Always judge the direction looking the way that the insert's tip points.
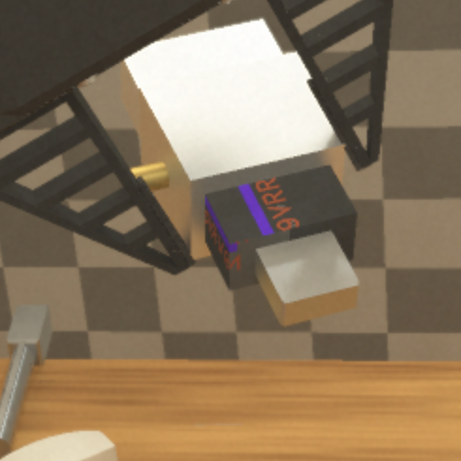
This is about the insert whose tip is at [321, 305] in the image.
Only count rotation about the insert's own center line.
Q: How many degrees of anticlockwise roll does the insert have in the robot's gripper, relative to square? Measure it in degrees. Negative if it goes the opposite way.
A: 25

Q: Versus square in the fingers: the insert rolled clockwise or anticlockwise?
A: Anticlockwise
